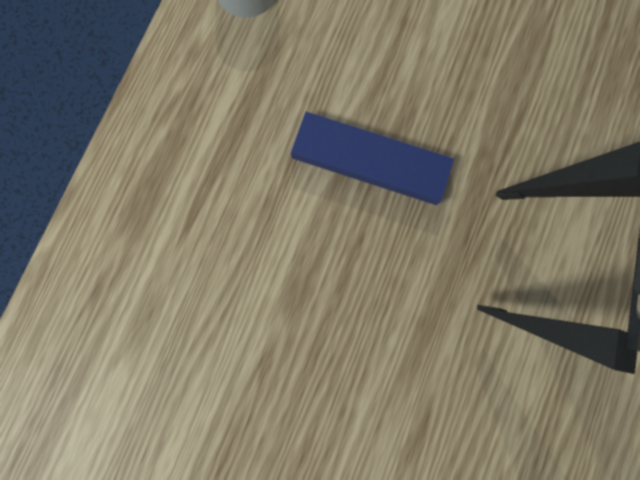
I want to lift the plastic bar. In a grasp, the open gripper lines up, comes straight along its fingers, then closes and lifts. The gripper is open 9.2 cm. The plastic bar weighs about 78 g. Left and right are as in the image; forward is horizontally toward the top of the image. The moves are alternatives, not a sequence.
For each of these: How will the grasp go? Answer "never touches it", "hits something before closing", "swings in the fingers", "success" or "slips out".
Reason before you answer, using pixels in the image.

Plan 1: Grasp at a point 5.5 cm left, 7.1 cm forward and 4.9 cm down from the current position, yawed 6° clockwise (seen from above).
Open fingertips: (394, 228) and (422, 140)
Their height above the table: -2.7 cm
Way in: a finger hits the table at (431, 235).
Answer: hits something before closing

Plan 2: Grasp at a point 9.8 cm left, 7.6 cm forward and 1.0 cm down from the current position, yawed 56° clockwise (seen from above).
Open fingertips: (320, 184) and (417, 147)
Their height above the table: 1.2 cm
Way in: a finger hits the plastic bar at (424, 155).
Answer: hits something before closing

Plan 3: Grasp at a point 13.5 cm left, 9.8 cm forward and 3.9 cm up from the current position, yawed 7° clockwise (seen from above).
Open fingertips: (307, 173) and (346, 66)
Their height above the table: 6.1 cm
Way in: clear.
Between the pads: nothing. They close 6.4 cm to the side of it.
Answer: never touches it

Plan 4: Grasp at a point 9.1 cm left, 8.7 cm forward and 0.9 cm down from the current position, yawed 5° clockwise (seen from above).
Open fingertips: (361, 202) and (390, 106)
Their height above the table: 1.3 cm
Way in: clear.
The fingers overlap it by 0.9 cm from their tips.
Width at the pads: 4.0 cm
Once gripped, the pads press on it head-on.
Weight: about 78 g
Center of mass: (371, 158)
The pads can hold that.
Answer: success

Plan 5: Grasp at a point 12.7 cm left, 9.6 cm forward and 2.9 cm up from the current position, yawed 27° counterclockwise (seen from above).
Open fingertips: (322, 73) and (352, 180)
Their height above the table: 5.1 cm
Way in: clear.
Between the pads: nothing. They close 4.2 cm short of it.
Answer: never touches it
